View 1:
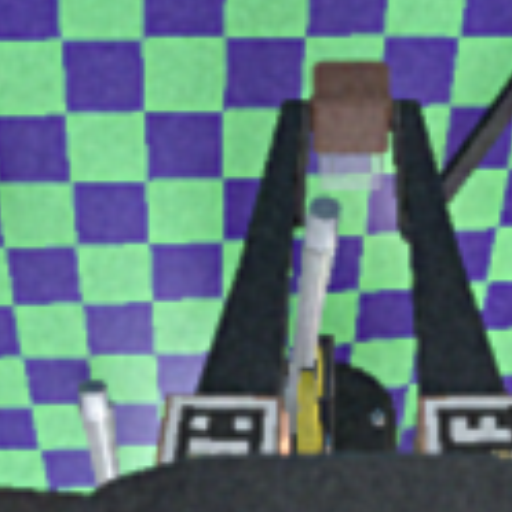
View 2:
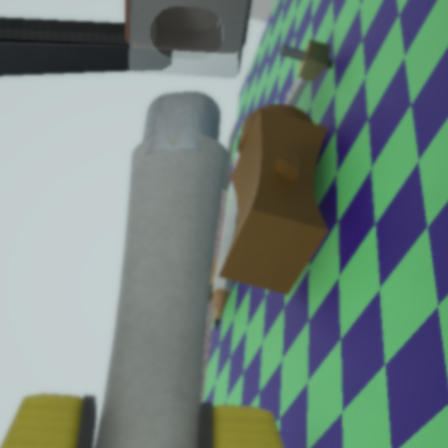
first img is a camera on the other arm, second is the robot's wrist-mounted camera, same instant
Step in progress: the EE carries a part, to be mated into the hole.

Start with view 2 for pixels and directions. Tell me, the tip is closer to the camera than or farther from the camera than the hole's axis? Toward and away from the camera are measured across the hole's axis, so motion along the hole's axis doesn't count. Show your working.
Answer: View 2: tip at x=183, y=112, hole at x=187, y=33
View 1: tip at x=324, y=207, hole at x=350, y=168
Let g be the gap along the axis, d the offset away from view 2's camera, and s the offset to the right in view 2
s ≈ -0.1 mm
In view 2 it looks 10.8 mm out along the axis: 0.44 g + 0.9 d = 10.8
In view 1 it looks 9.4 mm out along the axis: 0.82 g - 0.03 d - 0.58 s = 9.4
Solving: g = 11.6 mm, d = 6.3 mm
=> farther

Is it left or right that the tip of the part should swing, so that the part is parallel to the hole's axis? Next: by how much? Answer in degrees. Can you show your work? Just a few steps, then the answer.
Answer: Tip at x=183, y=112
50 mm back along its center line: x=148, y=426
If it were straight, that would be at x=175, y=394
The difference has a component of 26.2 px left
At about 9.94 px/mm, that's 26.2 / 9.94 = 2.6 mm
Its tail end leans asin(2.6 / 50) = 3° that way, so its tip points right
=> 3° left

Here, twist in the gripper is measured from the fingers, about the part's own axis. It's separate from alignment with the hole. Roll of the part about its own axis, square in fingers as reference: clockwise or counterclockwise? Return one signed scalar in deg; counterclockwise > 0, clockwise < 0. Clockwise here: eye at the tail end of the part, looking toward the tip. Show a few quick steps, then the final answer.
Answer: Across its tip, its midline runs from x=149, y=115 to x=218, y=110
Square in the fingers, that would run from x=149, y=109 to x=218, y=115
So it's rolled about 12° counterclockwise
=> 12

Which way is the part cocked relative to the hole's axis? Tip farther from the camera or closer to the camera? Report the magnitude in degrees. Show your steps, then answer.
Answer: If it were straight, the part would be seen about 32° from end-on
It's seen about 40° from end-on
Its tail end leans 40 - 32 = 8° farther from the camera, so its tip points closer to the camera
=> 8° closer

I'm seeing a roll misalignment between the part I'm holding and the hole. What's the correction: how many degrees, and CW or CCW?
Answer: 11° CW

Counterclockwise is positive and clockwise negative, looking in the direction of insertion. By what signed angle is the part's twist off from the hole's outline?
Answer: +11°
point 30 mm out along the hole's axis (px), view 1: x=350, y=265
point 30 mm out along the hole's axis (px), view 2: x=183, y=150
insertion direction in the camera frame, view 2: [0.05, -0.71, 0.70]
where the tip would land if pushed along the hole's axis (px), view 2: x=185, y=72
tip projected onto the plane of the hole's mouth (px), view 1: x=323, y=168

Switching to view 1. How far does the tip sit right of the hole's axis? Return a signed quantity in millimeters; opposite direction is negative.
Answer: -6.3

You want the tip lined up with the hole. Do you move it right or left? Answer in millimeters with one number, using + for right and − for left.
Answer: 6.3
